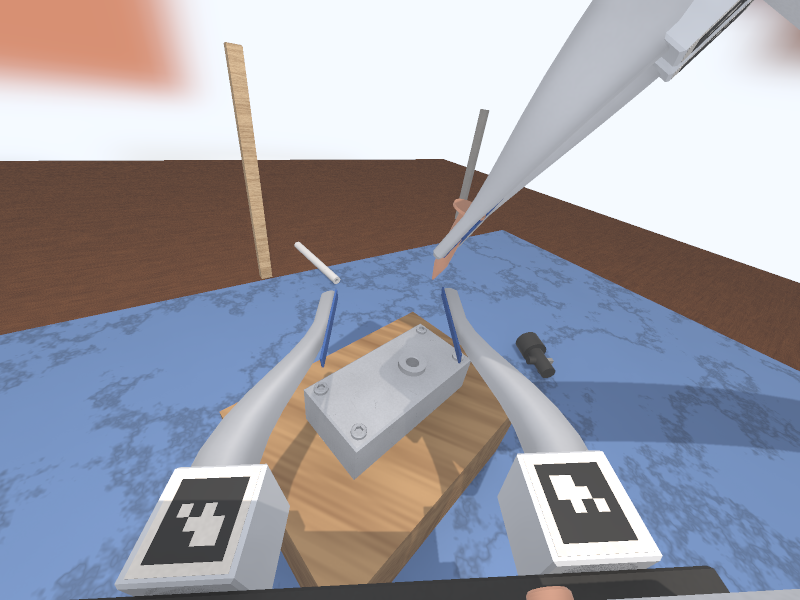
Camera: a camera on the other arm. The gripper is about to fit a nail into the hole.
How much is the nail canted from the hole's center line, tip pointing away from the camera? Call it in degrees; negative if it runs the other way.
+6
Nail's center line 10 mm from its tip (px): (443, 258)
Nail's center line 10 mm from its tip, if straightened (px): (437, 255)
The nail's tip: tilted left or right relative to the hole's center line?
Left
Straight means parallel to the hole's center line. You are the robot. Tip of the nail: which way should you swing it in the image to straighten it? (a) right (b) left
a
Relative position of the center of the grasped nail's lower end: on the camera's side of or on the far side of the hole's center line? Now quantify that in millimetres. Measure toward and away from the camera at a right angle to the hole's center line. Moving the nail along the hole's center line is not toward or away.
Camera's side, 7.5 mm
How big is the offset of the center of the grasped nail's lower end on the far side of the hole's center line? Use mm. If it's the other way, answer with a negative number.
-7.5
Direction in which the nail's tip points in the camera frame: [-0.32, 0.69, 0.65]
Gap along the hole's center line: 53.8 mm
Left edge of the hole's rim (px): (406, 360)
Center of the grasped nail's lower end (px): (432, 278)
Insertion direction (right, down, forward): [-0.13, 0.81, 0.57]
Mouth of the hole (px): (412, 361)
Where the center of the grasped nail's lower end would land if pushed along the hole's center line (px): (412, 372)
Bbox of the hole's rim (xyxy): [406, 356, 419, 366]
